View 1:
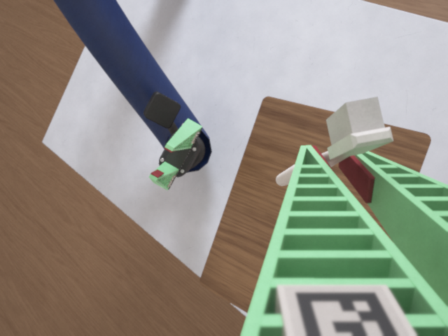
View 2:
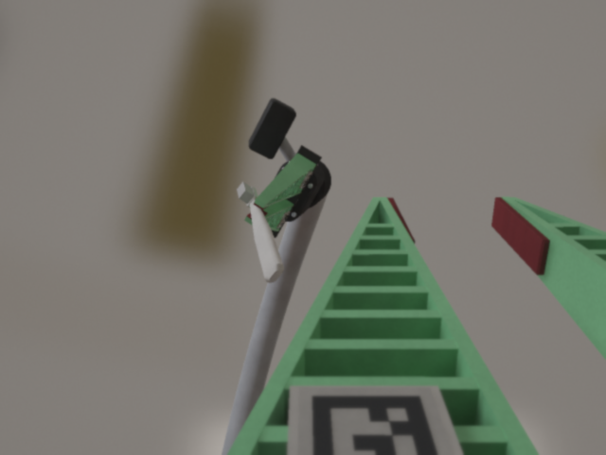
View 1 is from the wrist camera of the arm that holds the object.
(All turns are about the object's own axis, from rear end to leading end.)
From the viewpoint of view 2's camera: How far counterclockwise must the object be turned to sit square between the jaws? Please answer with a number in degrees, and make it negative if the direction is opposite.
10
